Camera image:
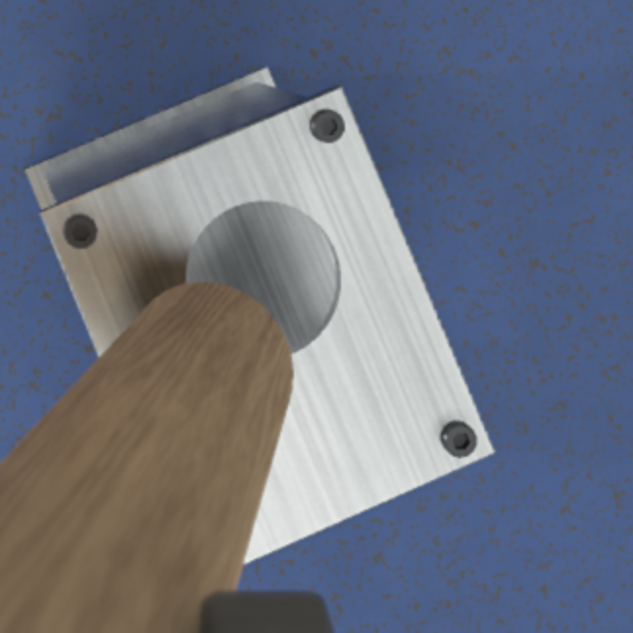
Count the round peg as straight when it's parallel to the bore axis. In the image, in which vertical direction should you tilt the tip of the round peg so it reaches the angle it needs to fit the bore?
Up

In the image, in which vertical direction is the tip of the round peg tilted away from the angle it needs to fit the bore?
Down

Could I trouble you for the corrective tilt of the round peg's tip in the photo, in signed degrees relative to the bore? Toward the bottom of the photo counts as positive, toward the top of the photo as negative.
-2.5°

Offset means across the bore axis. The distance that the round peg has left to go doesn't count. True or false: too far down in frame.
True

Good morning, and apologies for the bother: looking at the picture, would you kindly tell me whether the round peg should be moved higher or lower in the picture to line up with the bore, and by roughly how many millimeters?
Higher, by 11 mm

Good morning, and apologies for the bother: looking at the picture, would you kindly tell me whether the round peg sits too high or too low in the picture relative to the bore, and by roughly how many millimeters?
Too low, by 11 mm

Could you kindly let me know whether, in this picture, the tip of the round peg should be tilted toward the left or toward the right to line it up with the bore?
The tip should be tilted toward the left.

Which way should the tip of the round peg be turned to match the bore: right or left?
Left

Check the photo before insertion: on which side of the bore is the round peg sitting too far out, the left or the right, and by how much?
The left, 13 mm

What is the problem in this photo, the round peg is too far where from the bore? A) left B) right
A
